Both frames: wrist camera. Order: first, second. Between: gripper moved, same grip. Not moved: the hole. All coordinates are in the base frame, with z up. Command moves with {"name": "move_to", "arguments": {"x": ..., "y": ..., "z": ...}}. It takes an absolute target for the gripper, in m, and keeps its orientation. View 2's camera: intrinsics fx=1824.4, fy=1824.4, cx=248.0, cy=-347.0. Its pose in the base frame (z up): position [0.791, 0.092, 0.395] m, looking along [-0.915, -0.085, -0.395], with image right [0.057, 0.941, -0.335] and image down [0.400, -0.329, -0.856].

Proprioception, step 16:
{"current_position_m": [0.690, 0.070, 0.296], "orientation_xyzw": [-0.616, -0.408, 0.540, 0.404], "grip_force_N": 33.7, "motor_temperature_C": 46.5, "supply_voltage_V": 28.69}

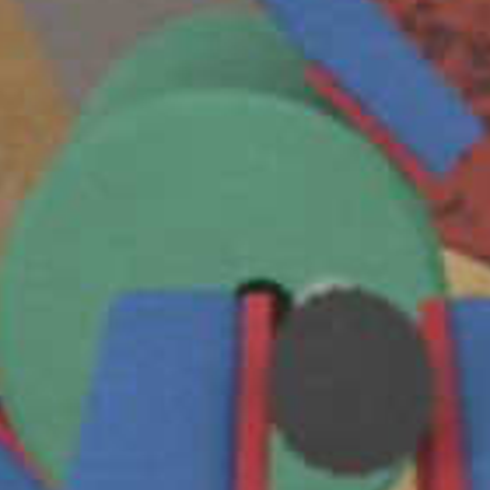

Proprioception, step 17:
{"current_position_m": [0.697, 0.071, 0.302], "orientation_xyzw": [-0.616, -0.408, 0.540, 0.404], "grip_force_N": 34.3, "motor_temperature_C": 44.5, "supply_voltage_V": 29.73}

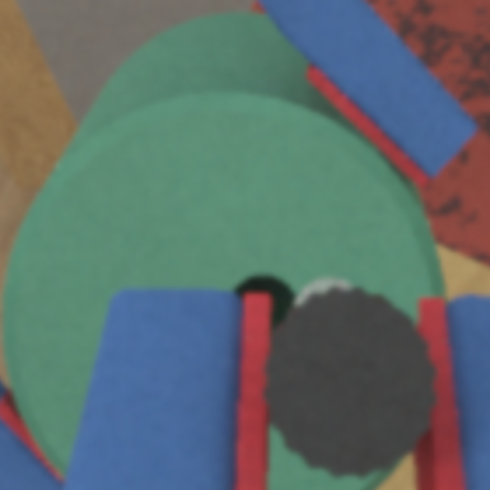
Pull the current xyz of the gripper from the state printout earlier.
[0.697, 0.071, 0.302]
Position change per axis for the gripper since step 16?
[0.007, 0.001, 0.006]
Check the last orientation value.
[-0.616, -0.408, 0.540, 0.404]
